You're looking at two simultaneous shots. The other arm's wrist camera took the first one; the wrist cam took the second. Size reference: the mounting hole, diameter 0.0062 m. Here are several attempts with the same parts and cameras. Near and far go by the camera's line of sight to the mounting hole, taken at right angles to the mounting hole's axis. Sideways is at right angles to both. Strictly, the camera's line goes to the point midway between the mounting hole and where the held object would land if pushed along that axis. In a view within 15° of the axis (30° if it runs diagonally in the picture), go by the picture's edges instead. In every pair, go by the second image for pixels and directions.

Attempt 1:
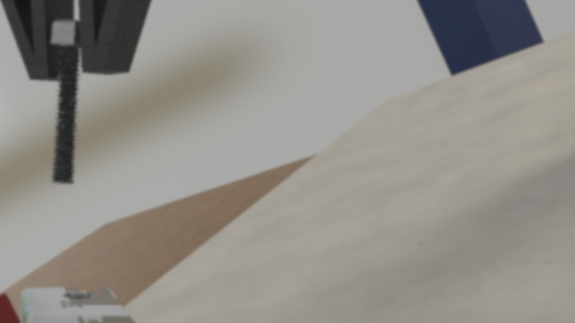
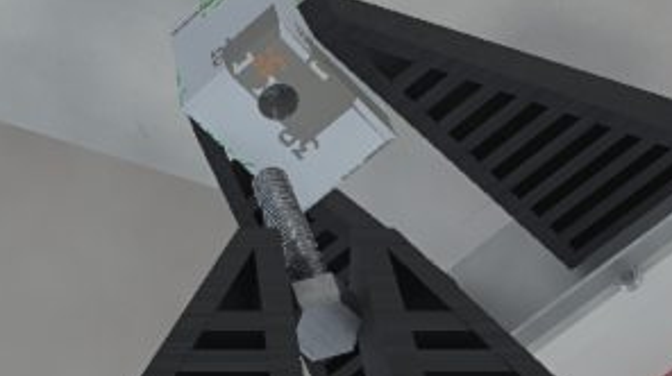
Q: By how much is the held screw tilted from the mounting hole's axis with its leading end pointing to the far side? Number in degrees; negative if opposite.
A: -1
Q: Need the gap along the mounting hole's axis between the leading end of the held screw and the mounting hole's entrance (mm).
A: 23 mm

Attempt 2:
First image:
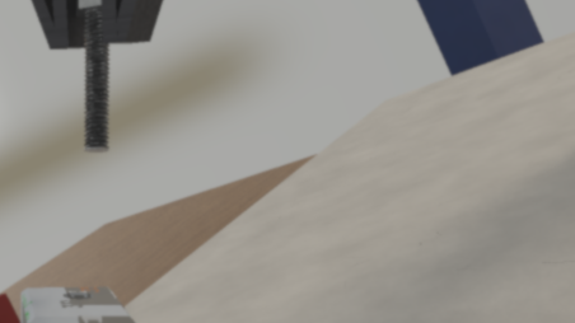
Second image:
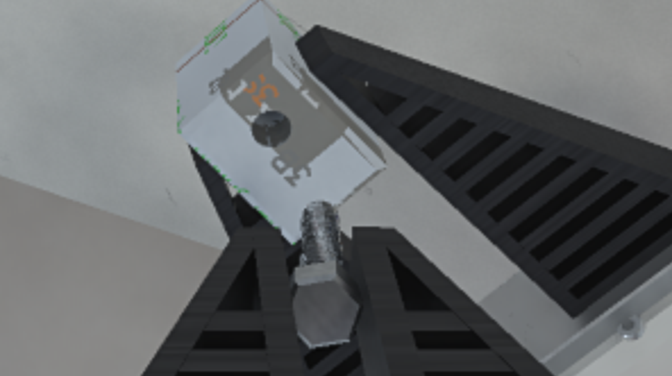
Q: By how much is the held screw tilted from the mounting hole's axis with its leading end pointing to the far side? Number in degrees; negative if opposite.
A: 10
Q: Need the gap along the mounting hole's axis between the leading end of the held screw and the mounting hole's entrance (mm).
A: 29 mm

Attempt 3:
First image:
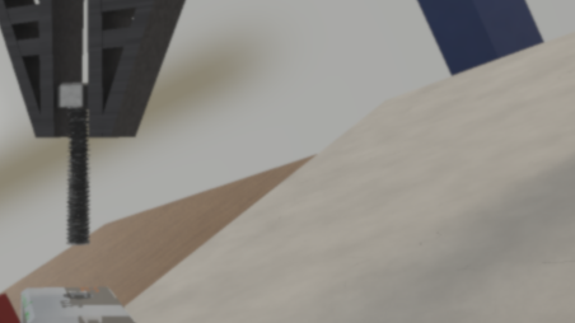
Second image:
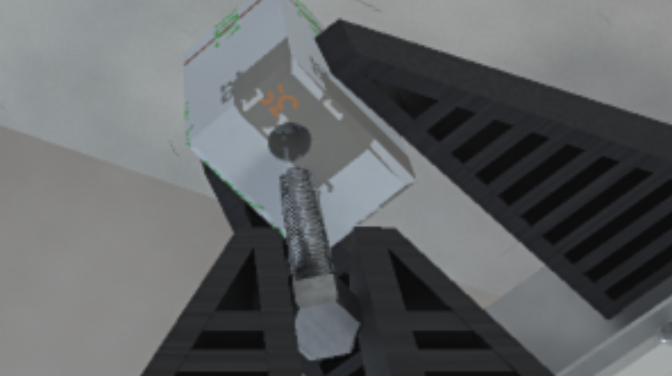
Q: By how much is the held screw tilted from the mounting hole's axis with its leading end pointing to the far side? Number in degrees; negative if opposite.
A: 0
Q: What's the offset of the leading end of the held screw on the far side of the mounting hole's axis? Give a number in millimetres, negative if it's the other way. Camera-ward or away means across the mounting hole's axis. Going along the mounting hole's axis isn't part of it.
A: 0
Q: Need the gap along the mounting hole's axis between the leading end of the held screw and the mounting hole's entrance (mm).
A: 11 mm

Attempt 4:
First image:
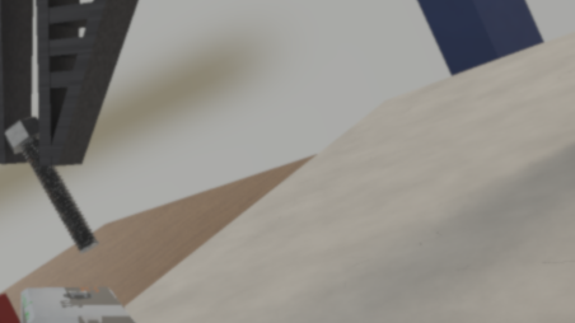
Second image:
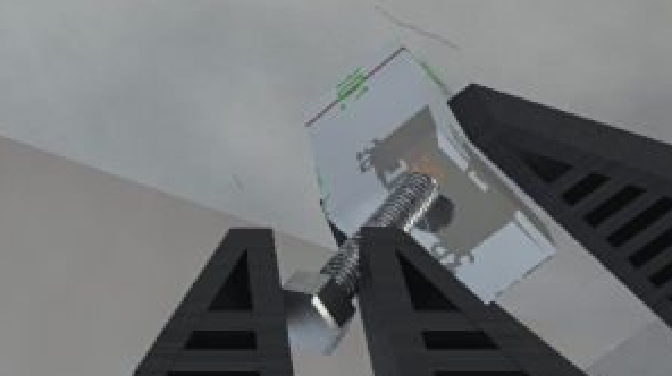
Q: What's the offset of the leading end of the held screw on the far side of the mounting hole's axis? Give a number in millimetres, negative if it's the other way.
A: -10
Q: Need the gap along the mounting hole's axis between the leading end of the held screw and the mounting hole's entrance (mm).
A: 8 mm
